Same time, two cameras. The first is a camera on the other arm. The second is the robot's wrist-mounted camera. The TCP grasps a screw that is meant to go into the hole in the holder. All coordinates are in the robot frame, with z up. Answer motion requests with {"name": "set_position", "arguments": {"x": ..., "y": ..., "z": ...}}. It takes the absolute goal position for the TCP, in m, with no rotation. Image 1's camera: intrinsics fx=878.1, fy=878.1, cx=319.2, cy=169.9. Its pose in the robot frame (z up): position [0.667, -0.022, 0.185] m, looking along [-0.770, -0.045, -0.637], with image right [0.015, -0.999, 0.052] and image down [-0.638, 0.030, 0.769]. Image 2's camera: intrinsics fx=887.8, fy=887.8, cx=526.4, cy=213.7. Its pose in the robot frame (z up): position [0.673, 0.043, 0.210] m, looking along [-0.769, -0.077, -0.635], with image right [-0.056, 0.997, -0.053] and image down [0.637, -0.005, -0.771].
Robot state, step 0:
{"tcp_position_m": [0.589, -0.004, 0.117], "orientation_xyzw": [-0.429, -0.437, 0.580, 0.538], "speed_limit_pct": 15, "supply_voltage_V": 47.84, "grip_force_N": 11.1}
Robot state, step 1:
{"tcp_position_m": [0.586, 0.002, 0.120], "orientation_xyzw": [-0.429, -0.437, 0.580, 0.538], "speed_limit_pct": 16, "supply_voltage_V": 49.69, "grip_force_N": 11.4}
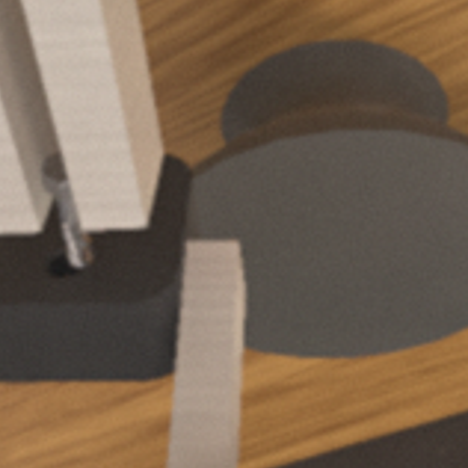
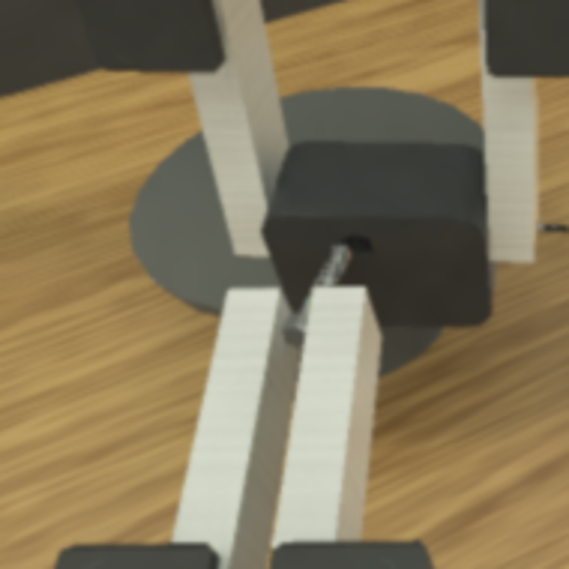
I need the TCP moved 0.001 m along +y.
{"name": "set_position", "arguments": {"x": 0.586, "y": 0.003, "z": 0.120}}
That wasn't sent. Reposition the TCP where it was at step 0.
{"name": "set_position", "arguments": {"x": 0.589, "y": -0.004, "z": 0.117}}
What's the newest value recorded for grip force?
11.4 N
